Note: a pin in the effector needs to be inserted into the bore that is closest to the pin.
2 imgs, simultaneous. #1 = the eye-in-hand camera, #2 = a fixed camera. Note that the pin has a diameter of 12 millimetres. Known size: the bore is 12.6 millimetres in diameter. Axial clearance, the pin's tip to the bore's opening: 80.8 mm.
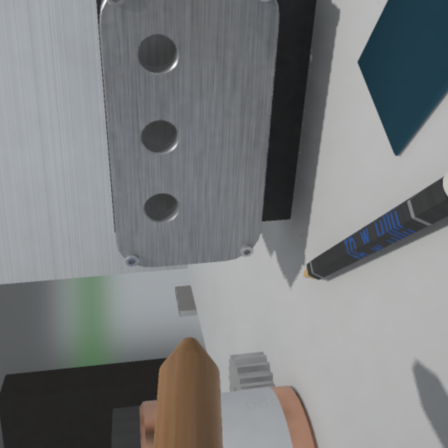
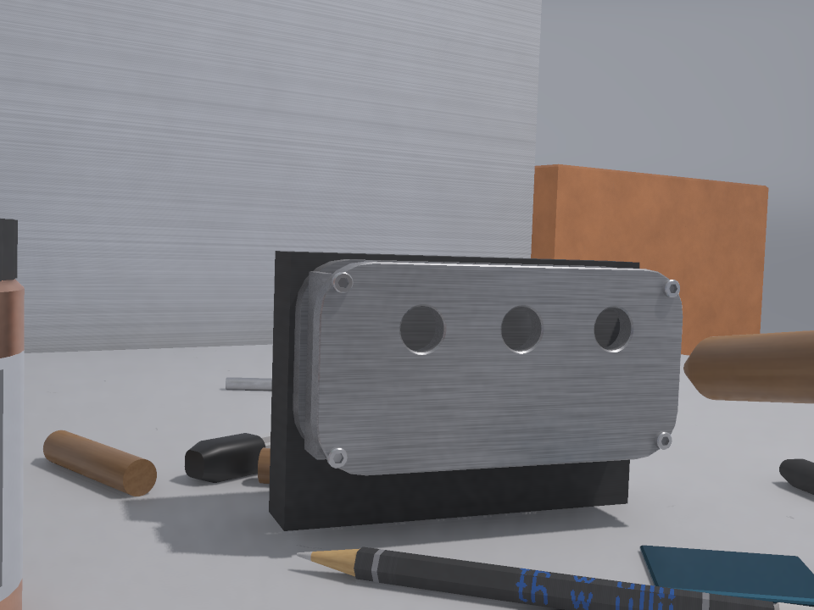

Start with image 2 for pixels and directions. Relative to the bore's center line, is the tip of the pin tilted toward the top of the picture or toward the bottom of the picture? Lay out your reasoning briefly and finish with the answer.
Tip at (691, 368)
20 mm back along its center line: (764, 367)
If it were straight, that would be at (764, 384)
The difference has a component of 15.9 px toward the top of the picture
At about 5.71 px/mm, that's 15.9 / 5.71 = 2.8 mm
Its back end leans asin(2.8 / 20) = 8° that way, so its tip points toward the bottom of the picture
=> down

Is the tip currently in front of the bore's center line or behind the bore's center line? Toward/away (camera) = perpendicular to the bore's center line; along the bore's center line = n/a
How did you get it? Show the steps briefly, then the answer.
Image 2: tip at (691, 368), bore at (522, 329)
Image 1: tip at (189, 343), bore at (159, 137)
Let g be the gap along the axis, d the offset away from image 2's camera, and s the offset downward in image 2
s ≈ 0.9 mm
In image 2 it looks 33.6 mm out along the axis: 0.48 g + 0.88 d = 33.6
In image 1 it looks 43.5 mm out along the axis: 0.48 g - 0.84 d + 0.27 s = 43.5
Solving: g = 80.3 mm, d = -5.6 mm
=> in front

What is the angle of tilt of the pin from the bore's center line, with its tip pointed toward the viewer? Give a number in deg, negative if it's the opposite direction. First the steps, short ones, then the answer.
If it were straight, the pin would be seen about 39° from end-on
It's seen about 37° from end-on
Its back end leans 39 - 37 = 2° toward the viewer, so its tip points away from the viewer
=> -2

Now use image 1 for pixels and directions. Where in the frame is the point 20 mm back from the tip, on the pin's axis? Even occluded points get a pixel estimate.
(188, 439)

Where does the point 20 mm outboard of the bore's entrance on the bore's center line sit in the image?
(165, 168)

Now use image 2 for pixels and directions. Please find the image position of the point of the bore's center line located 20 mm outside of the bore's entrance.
(559, 336)

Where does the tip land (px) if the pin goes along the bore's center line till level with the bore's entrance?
(503, 328)

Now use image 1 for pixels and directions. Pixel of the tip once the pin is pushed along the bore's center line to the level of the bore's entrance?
(159, 152)

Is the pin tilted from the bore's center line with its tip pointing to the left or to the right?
right
